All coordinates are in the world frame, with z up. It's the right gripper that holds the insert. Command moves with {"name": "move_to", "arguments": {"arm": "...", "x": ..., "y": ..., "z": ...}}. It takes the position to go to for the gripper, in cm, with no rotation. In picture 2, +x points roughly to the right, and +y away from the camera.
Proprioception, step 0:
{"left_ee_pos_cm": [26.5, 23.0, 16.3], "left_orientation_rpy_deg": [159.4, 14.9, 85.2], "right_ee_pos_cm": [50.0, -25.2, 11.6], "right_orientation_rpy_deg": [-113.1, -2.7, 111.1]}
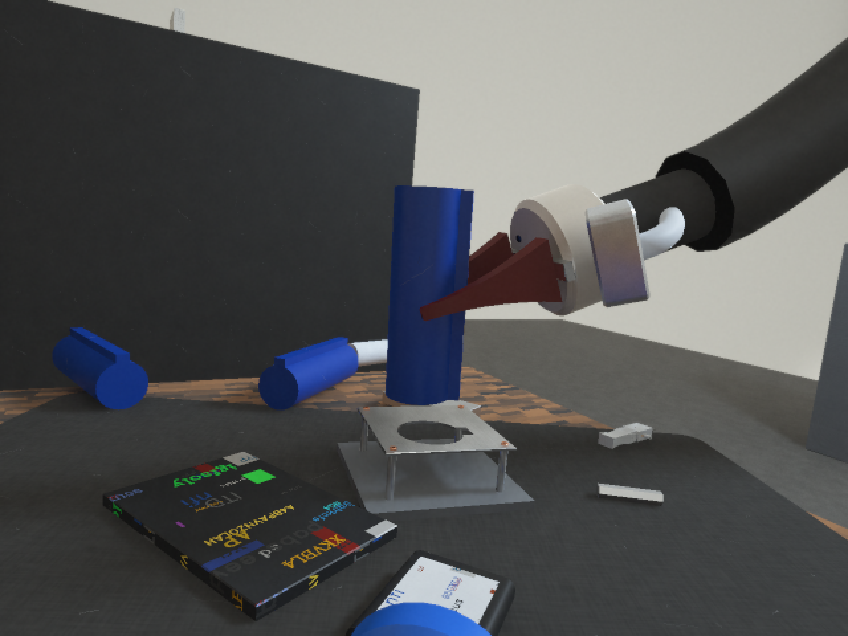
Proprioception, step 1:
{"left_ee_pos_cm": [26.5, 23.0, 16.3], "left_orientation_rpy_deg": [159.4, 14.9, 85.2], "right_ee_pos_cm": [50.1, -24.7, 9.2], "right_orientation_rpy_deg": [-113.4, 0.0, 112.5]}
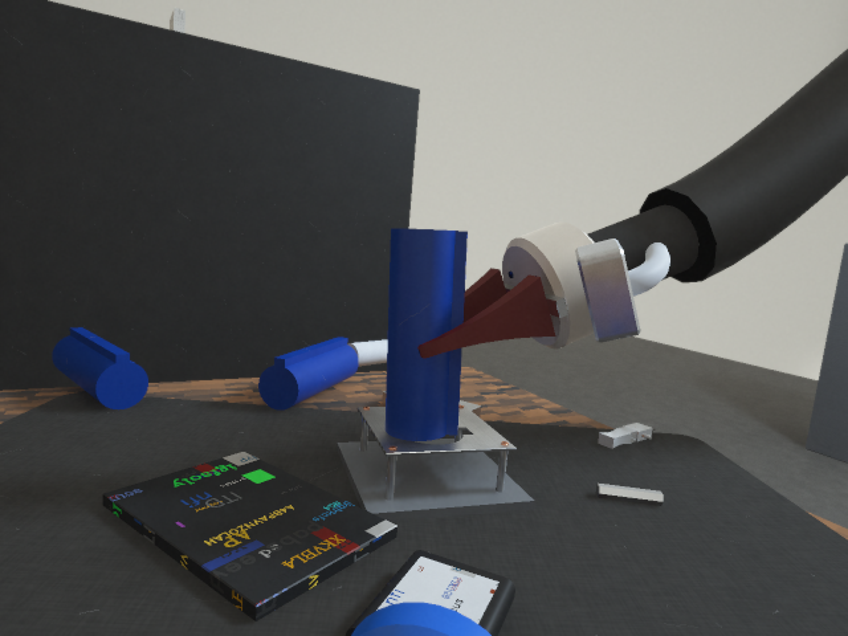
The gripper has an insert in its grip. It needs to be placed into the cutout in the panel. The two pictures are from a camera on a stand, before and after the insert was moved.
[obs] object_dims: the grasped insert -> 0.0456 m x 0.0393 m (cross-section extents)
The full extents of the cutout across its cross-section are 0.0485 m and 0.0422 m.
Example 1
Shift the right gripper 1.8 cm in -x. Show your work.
Now at [50.1, -24.7, 9.2]
Move by [-1.8, 0.0, 0.0]
x: 50.1 - 1.8 = 48.3
y: -24.7 + 0.0 = -24.7
z: 9.2 + 0.0 = 9.2
Answer: {"name": "move_to", "arguments": {"arm": "right", "x": 48.3, "y": -24.7, "z": 9.2}}
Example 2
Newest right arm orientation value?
[-113.4, 0.0, 112.5]
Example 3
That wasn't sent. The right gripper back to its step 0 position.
{"name": "move_to", "arguments": {"arm": "right", "x": 50.0, "y": -25.2, "z": 11.6}}
